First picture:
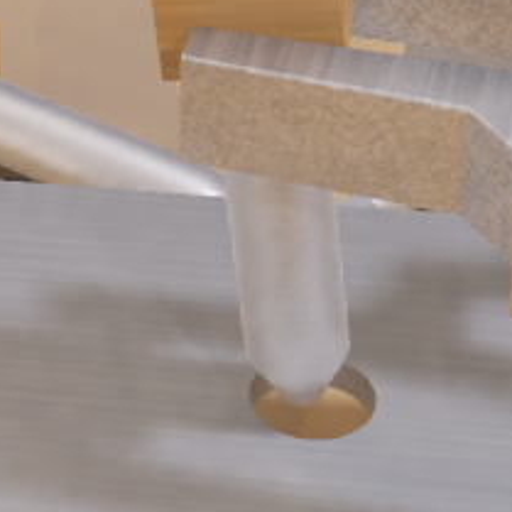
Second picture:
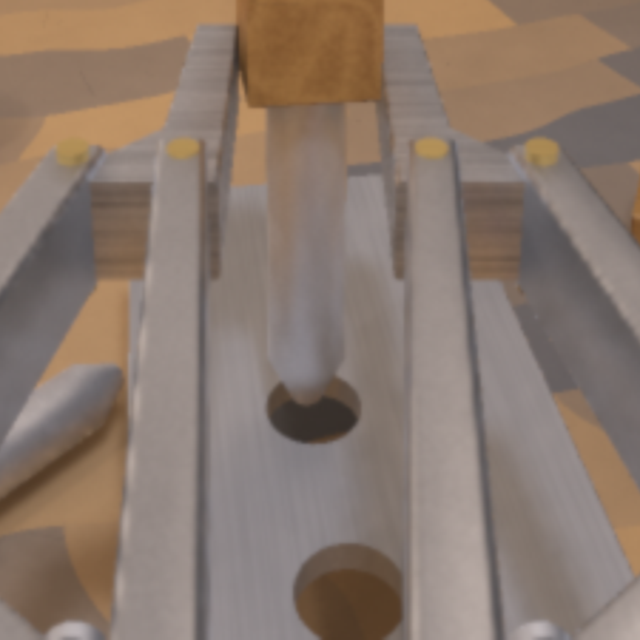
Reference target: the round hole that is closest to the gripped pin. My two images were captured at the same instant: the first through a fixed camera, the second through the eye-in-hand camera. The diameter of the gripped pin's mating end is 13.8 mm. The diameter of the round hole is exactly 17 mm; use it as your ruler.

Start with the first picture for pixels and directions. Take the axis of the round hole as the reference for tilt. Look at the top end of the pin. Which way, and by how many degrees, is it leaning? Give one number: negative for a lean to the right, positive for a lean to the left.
+7°

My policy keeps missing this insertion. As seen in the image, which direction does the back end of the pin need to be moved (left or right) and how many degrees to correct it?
Right, 7 degrees

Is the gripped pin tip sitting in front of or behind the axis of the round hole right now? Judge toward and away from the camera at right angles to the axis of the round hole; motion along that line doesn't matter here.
In front

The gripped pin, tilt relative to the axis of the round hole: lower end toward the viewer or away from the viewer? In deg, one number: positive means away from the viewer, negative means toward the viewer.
-1

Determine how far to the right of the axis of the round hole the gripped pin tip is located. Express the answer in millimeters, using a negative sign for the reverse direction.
-1

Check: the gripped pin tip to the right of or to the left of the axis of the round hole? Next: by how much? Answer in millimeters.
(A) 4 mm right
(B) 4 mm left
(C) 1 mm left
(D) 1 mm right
C
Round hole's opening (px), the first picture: (312, 397)
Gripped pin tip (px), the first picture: (303, 393)
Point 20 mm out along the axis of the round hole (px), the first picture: (318, 283)
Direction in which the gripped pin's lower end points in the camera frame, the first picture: [0.20, 0.82, 0.54]
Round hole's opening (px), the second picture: (313, 406)
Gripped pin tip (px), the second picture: (306, 395)
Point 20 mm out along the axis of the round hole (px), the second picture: (314, 311)
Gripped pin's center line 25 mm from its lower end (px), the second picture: (306, 265)
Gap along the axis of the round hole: 1 mm
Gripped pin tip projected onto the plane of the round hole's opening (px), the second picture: (306, 402)
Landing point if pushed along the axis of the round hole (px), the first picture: (302, 401)
